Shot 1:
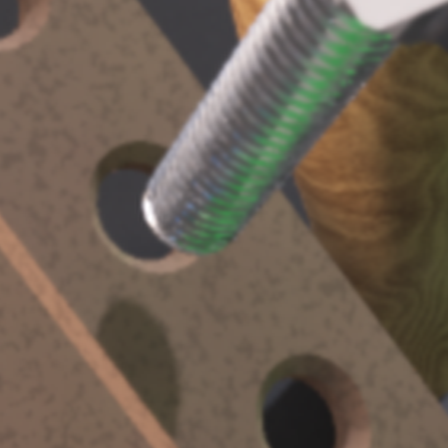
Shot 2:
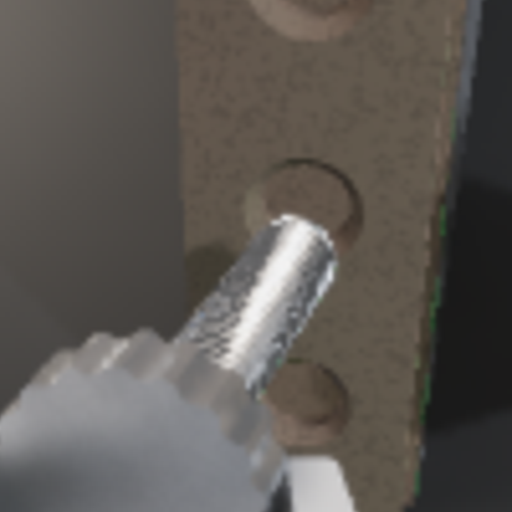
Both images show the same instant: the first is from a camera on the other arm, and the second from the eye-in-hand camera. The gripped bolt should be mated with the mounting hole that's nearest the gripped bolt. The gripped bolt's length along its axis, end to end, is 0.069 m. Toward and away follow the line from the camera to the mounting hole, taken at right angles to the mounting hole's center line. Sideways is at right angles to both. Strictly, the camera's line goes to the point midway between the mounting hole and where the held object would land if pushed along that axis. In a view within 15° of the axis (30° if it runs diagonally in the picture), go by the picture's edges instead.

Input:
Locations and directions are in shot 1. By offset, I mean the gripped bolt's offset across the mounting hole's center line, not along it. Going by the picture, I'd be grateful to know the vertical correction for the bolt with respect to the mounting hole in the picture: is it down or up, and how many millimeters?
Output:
Up, 3.0 mm
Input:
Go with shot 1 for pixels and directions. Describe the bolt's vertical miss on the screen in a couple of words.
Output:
Too far down
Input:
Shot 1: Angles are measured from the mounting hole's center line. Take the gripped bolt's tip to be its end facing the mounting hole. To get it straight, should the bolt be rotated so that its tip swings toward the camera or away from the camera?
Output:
Toward the camera
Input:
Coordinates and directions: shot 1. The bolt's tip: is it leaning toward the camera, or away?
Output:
away
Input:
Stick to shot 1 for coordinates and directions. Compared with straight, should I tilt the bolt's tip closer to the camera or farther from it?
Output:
Closer to the camera.
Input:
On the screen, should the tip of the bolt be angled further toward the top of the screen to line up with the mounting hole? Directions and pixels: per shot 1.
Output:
Yes
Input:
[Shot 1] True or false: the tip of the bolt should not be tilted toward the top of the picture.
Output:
False
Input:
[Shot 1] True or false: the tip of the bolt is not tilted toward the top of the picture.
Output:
True
